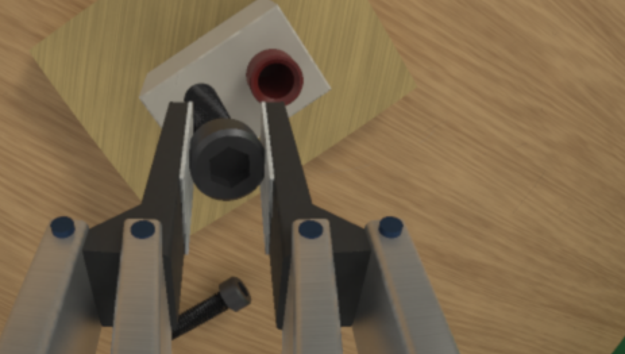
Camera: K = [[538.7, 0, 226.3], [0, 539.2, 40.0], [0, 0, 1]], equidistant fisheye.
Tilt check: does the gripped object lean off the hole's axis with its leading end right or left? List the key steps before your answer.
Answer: Leading end at [200, 99]
50 mm back along its center line: [222, 151]
If it were straight, that would be at [204, 152]
The difference has a component of 17.6 px right
At about 3.95 px/mm, that's 17.6 / 3.95 = 4.5 mm
Its back end leans asin(4.5 / 50) = 5° that way, so its leading end points left
Final answer: left

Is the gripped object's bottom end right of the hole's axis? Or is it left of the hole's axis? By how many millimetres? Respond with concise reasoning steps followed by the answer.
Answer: Leading end at [200, 99], hole at [276, 82]
Gap along the axis ≈ 2.8 mm
Pushed straight in, it lands at [200, 97]
Its miss has a component of 77.3 px left
Scale that way ≈ 2.89 px/mm
Offset = 77.3 / 2.89 = 26.7 mm
Final answer: left, 26.7 mm

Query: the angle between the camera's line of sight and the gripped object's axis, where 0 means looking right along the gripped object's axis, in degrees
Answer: 17°

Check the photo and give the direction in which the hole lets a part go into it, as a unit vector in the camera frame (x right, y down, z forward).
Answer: [-0.07, -0.16, 0.98]

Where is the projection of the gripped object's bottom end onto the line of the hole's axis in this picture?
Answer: [278, 84]
